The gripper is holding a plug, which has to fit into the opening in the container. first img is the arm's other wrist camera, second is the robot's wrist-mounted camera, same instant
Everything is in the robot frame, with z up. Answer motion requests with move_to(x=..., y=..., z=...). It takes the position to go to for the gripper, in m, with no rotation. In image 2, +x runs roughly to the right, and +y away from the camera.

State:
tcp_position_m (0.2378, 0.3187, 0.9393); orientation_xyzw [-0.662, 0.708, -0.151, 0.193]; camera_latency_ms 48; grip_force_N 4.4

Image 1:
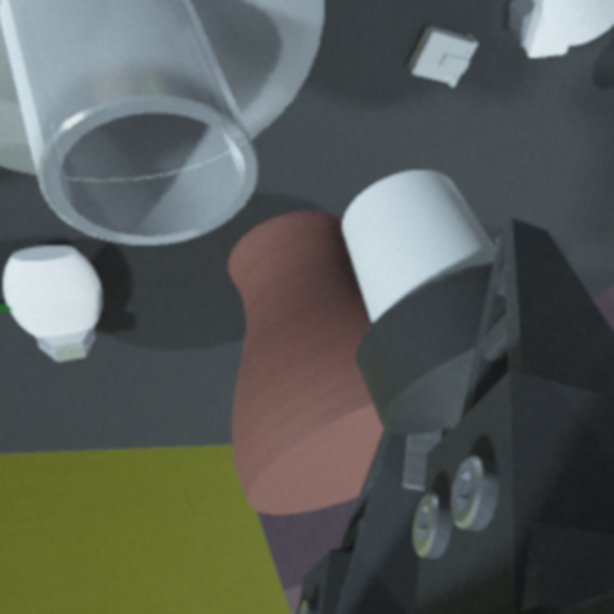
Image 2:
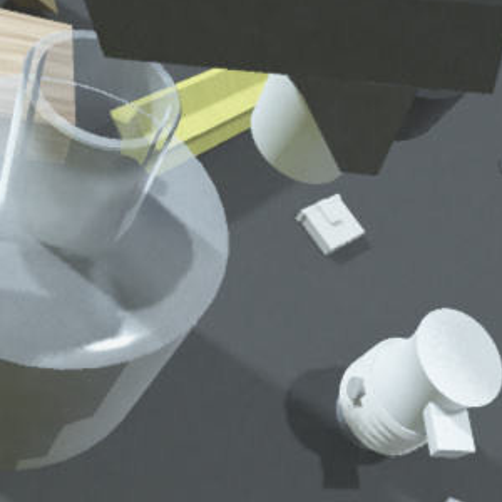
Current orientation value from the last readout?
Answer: [-0.662, 0.708, -0.151, 0.193]

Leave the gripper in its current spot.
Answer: move_to(x=0.2378, y=0.3187, z=0.9393)
